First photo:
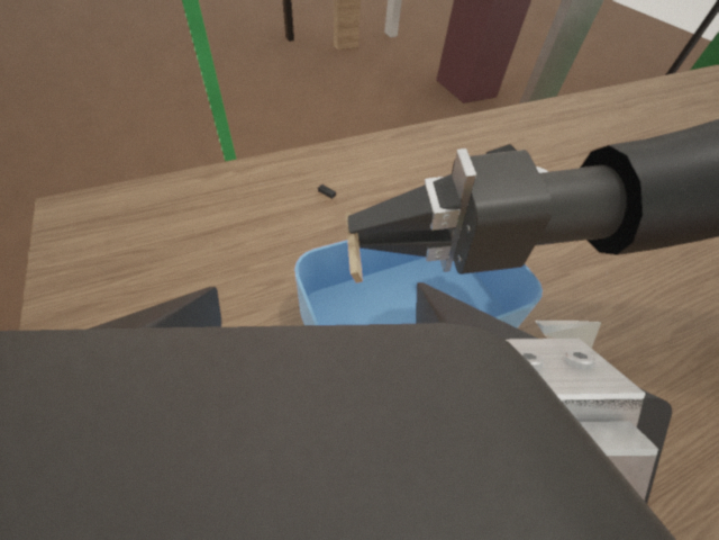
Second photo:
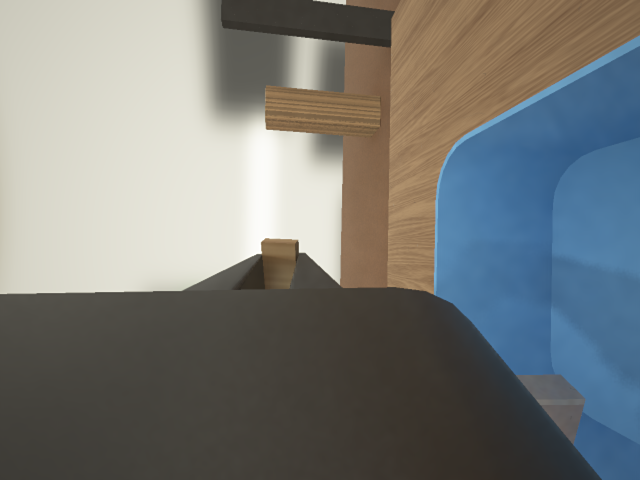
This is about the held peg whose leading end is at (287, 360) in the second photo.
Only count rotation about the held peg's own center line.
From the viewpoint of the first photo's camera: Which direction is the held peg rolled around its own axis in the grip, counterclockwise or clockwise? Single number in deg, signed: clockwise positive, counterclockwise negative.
-11.6
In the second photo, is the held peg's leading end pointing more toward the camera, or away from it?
away
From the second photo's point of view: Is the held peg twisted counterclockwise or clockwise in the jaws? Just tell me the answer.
clockwise
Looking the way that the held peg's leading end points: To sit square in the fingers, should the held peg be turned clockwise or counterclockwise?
counterclockwise
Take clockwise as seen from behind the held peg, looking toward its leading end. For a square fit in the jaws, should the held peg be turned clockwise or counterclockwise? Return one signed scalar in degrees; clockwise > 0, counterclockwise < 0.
-11.6
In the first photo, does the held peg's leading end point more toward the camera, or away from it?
toward
